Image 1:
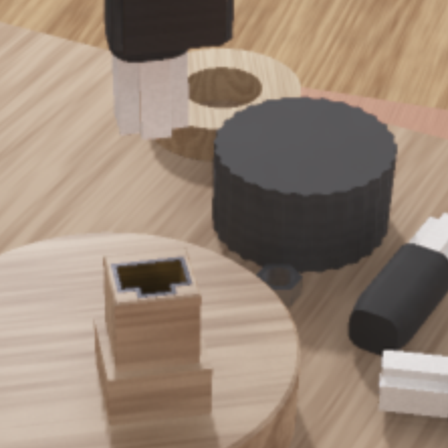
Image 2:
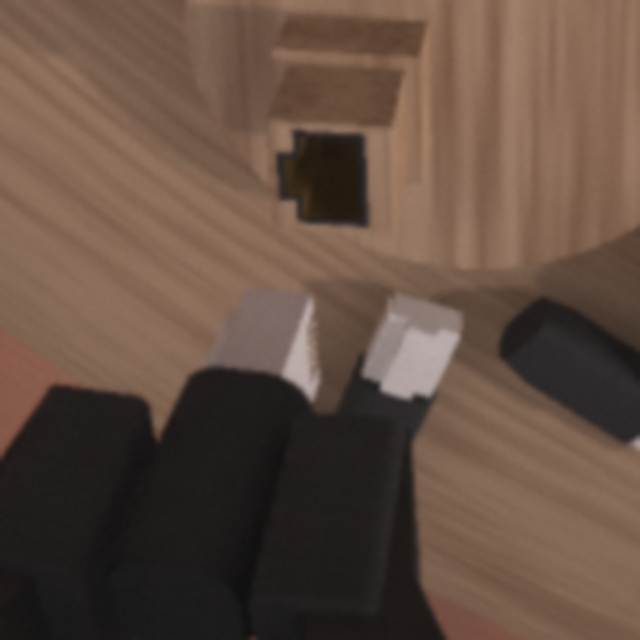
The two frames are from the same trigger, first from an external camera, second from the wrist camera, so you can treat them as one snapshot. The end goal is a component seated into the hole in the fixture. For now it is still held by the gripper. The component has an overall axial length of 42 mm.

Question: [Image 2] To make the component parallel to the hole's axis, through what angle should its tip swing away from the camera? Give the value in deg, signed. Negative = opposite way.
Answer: -1
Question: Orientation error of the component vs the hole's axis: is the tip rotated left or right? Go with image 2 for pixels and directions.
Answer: Right
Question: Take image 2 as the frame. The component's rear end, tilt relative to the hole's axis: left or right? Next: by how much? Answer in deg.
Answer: Left, 3°
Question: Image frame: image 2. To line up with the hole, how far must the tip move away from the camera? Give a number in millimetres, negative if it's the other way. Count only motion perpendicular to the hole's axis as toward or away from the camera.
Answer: -0.2
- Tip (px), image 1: [151, 121]
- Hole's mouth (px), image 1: [151, 274]
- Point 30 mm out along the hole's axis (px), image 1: [150, 132]
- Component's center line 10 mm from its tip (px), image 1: [149, 69]
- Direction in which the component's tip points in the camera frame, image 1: [0.04, 0.69, 0.72]
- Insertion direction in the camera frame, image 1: [0.02, 0.72, 0.69]
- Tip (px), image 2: [284, 333]
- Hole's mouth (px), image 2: [330, 179]
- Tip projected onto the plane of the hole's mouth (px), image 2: [328, 180]
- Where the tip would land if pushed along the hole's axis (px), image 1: [152, 275]
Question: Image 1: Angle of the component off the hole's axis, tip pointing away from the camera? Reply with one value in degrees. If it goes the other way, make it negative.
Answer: 2
